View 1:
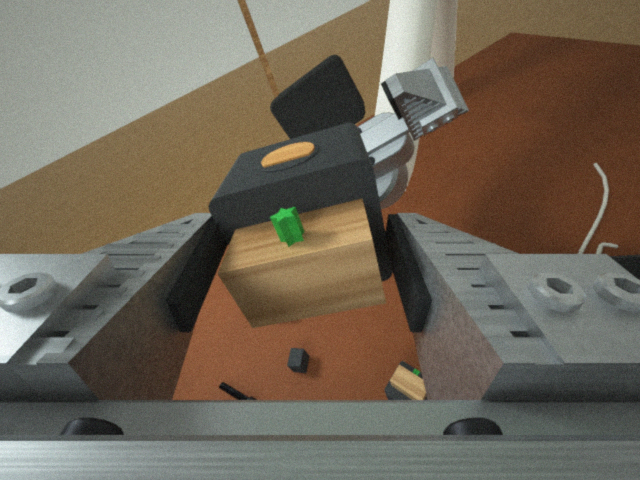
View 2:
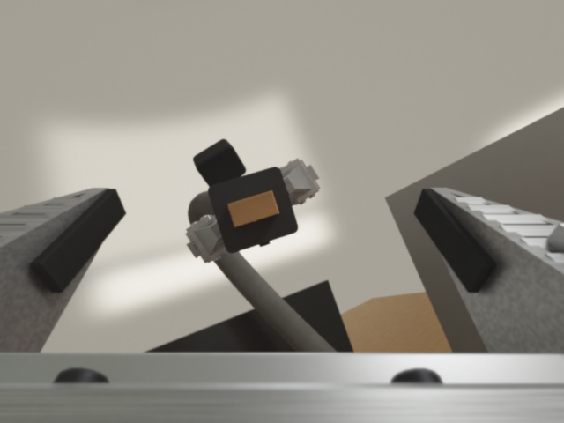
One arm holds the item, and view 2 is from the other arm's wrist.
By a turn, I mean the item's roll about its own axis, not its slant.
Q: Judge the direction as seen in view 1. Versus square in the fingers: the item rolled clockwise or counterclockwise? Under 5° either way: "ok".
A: Counterclockwise
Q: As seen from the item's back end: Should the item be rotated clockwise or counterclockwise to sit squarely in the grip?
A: Clockwise
